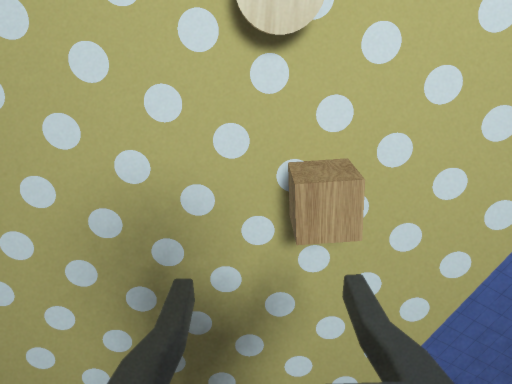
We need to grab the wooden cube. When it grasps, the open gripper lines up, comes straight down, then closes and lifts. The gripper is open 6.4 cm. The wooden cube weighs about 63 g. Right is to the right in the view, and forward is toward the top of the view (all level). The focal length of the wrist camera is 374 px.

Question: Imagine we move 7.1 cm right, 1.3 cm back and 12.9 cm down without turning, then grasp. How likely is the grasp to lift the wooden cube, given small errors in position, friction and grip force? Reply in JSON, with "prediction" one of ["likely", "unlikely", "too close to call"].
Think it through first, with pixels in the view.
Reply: Open fingertips: (311, 197) and (394, 195)
Their height above the table: 1.9 cm
Way in: a finger hits the wooden cube at (305, 220).
Answer: {"prediction": "unlikely"}

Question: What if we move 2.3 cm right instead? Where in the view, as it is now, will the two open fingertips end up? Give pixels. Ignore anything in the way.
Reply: (248, 290) and (396, 286)

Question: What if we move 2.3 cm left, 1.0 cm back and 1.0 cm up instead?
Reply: (137, 325) and (292, 321)

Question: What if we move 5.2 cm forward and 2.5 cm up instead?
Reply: (172, 205) and (376, 200)

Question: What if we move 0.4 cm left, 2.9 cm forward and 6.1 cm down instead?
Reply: (198, 177) and (314, 174)
